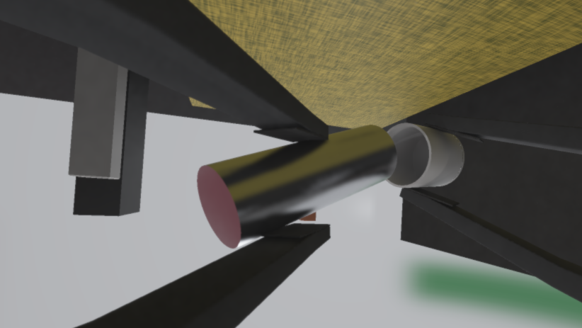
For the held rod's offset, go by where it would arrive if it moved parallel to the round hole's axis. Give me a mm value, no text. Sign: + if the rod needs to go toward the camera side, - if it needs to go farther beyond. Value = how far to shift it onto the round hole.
8.1
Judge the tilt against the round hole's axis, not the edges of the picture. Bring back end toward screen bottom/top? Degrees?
Toward screen top, 15.7°
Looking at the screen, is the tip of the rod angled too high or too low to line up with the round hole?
Too high
